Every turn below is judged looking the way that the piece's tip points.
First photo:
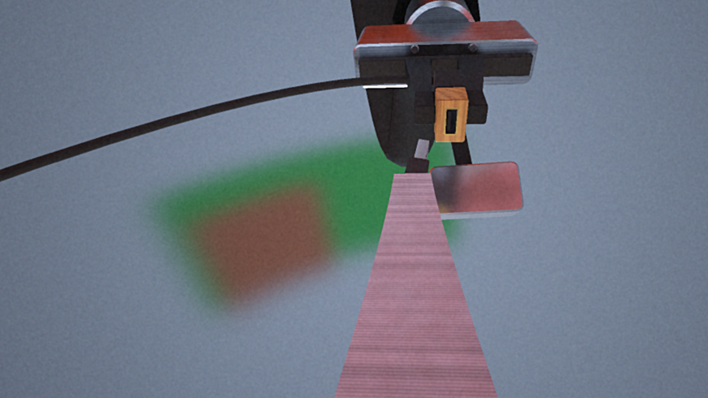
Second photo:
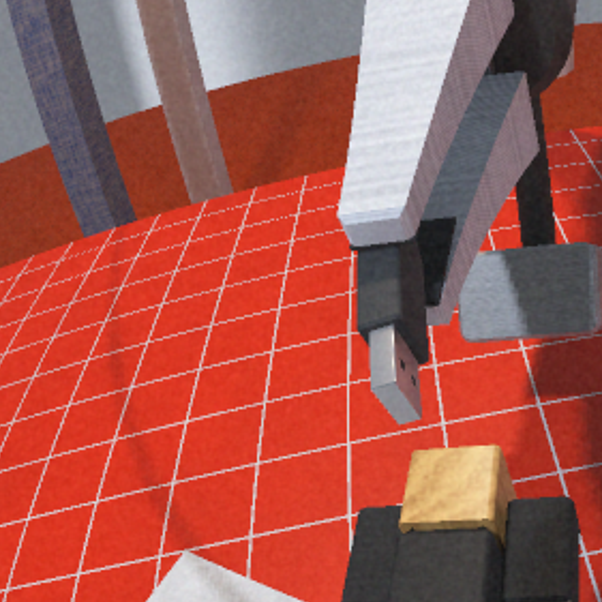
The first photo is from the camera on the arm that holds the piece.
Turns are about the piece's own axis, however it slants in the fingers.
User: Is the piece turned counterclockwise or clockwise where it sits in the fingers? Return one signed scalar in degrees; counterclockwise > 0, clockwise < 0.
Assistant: -4
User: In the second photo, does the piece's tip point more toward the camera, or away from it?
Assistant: Toward
